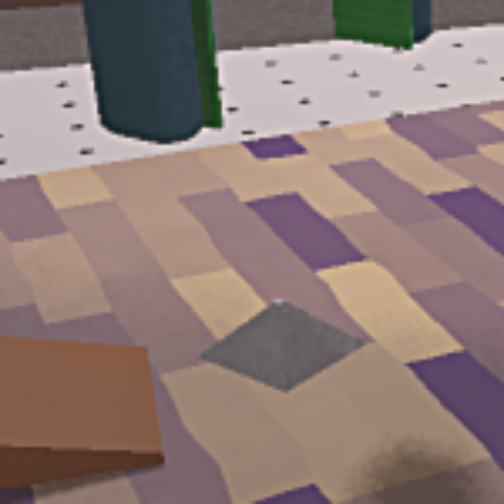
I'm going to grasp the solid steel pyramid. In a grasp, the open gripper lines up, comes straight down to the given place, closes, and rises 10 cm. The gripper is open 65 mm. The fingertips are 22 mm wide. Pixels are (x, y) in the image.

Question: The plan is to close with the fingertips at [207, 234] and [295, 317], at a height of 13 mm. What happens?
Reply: It slips out of the fingers as they lift.
